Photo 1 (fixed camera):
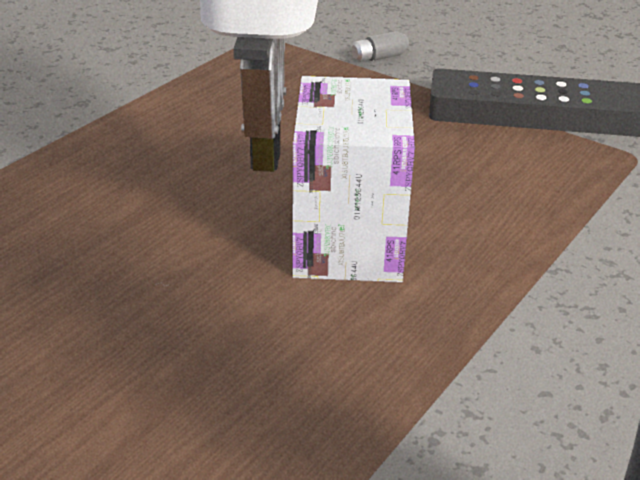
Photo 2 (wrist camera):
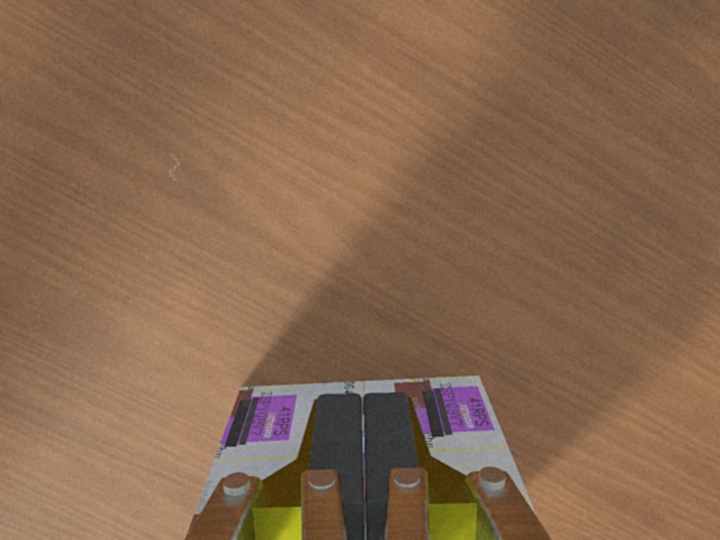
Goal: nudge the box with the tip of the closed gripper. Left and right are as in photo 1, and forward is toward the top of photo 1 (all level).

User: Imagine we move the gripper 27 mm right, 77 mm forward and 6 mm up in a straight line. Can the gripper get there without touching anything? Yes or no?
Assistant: No
